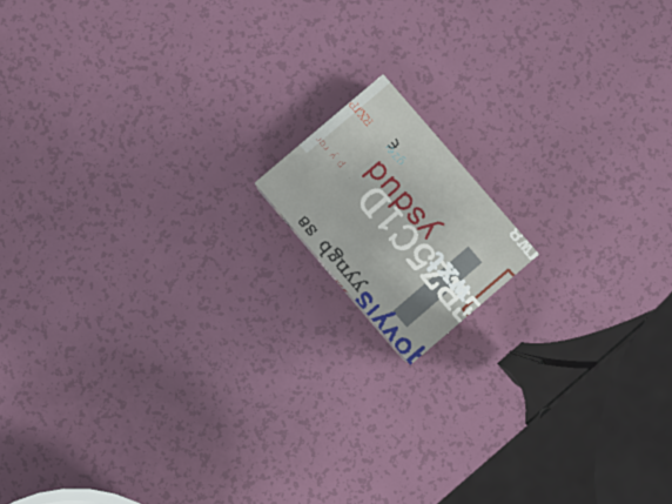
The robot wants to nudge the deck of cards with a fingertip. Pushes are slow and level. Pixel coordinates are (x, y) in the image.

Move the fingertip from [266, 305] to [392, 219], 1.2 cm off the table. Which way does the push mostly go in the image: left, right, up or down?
right

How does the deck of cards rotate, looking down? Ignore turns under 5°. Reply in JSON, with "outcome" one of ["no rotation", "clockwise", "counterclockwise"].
{"outcome": "no rotation"}
